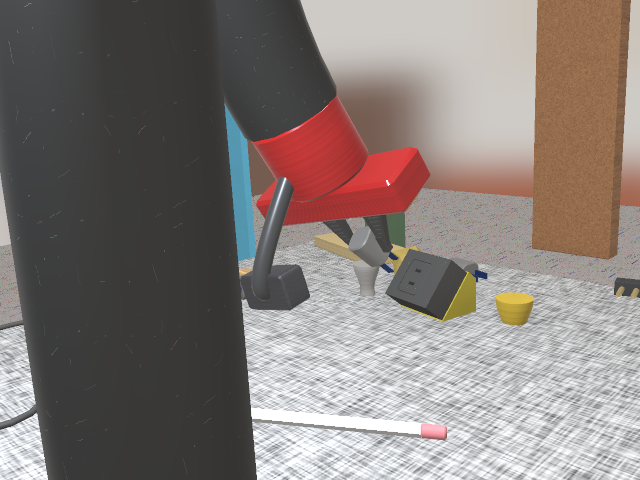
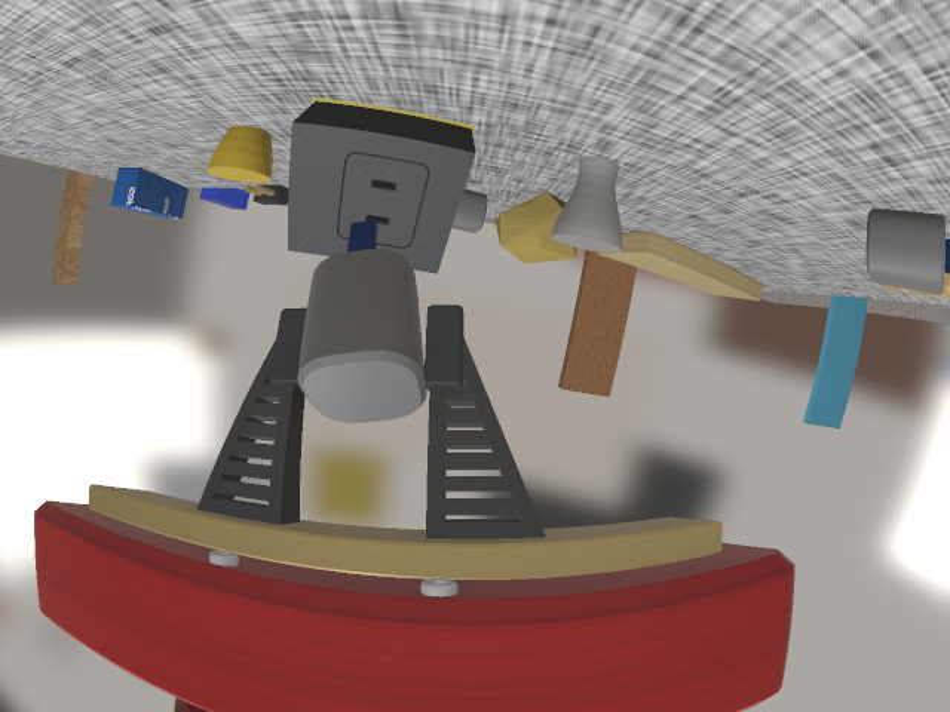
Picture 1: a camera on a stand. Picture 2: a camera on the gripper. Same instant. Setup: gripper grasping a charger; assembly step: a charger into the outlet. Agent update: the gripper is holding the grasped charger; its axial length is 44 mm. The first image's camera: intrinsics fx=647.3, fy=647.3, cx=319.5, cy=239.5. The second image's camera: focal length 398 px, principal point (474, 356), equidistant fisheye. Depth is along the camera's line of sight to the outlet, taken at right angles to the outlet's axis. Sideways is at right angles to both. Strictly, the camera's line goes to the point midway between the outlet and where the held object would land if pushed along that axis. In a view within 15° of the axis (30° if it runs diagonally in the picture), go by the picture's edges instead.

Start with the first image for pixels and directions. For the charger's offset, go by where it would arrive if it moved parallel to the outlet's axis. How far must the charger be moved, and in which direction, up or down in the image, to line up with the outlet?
3.2 mm up

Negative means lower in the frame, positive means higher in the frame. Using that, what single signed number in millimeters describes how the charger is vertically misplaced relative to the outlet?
-3.2 mm

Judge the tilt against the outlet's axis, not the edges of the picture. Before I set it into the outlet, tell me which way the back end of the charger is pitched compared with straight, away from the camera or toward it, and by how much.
Away from the camera by 7°

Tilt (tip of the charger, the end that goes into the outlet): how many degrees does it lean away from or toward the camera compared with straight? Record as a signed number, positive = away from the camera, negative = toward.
-7°

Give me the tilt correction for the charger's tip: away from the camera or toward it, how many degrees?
Away from the camera, 7°

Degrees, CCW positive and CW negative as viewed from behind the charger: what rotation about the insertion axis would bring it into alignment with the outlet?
-17°

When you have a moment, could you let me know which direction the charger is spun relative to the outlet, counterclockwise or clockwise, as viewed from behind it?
Counterclockwise

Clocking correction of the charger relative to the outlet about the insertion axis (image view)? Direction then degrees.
CW 17 deg
